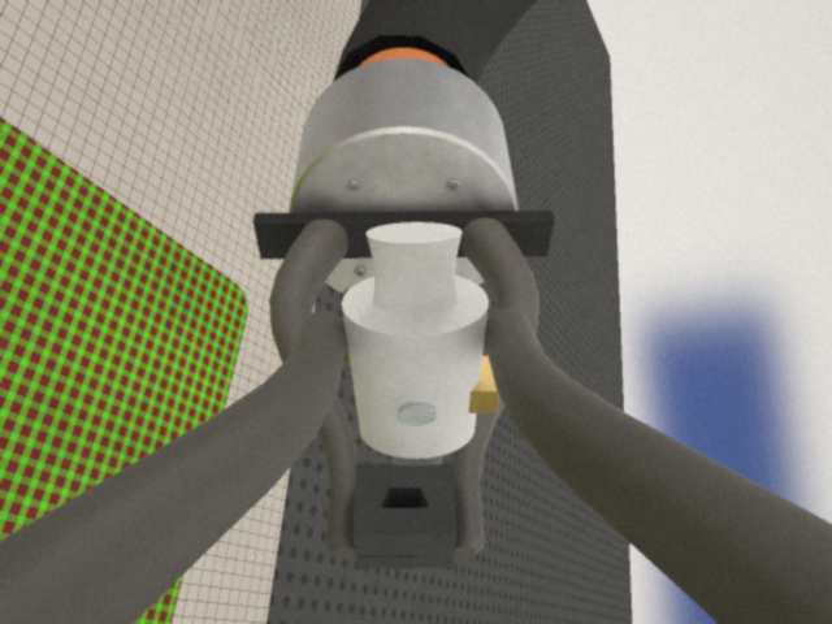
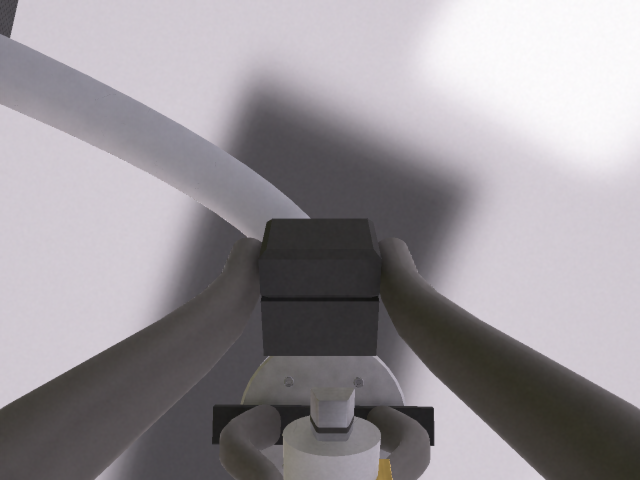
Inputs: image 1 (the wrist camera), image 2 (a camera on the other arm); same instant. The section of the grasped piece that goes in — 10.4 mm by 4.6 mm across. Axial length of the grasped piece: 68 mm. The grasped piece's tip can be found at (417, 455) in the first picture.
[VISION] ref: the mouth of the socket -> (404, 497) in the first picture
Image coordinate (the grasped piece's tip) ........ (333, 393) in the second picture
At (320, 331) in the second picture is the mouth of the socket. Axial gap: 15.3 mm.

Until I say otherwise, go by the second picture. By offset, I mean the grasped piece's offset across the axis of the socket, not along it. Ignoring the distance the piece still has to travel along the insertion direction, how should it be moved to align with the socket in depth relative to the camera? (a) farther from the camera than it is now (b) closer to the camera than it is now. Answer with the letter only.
a
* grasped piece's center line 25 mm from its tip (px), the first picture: (416, 394)
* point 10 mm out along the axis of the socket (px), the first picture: (404, 478)
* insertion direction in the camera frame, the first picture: [0.00, 0.62, 0.78]
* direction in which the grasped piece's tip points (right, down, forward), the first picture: [0.01, 0.62, 0.78]
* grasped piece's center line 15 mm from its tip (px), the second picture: (331, 442)
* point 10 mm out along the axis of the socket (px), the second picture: (320, 367)
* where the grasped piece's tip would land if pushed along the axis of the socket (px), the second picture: (333, 338)
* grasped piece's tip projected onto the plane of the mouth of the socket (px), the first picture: (417, 485)
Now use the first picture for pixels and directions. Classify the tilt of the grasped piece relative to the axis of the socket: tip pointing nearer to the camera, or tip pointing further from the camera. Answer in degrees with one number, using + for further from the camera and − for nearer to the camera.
0
